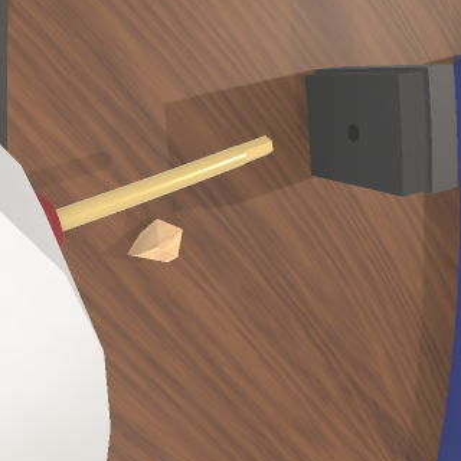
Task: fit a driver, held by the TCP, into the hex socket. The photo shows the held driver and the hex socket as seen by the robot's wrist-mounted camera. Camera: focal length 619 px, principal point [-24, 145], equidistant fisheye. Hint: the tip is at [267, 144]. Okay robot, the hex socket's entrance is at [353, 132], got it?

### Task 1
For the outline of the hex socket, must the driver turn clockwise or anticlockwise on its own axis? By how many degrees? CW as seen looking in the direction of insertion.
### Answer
Hard to tell from this view: somewhere between 7 degrees clockwise and 25 degrees anticlockwise. A closer look or another angle would help.

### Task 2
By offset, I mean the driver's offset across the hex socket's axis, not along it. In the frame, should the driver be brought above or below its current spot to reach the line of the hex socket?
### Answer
Below

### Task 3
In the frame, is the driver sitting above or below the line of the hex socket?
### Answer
Above

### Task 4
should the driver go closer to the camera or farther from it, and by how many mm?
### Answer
farther from the camera, 6 mm

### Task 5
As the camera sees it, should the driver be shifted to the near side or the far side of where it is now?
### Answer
the far side

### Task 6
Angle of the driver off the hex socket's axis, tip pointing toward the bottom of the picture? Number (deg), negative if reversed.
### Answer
-9

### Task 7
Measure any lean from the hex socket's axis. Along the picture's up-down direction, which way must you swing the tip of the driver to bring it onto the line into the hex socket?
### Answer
Downward

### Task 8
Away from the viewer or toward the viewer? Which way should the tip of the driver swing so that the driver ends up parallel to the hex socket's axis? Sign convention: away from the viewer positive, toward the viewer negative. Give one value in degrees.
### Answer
-5

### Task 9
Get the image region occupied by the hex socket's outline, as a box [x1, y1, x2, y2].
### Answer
[347, 123, 358, 142]

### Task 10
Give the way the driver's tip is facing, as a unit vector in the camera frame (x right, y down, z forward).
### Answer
[0.94, -0.28, 0.19]

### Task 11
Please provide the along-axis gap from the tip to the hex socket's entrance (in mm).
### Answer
36 mm

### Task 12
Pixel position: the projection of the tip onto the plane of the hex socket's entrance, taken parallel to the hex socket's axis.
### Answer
[363, 127]
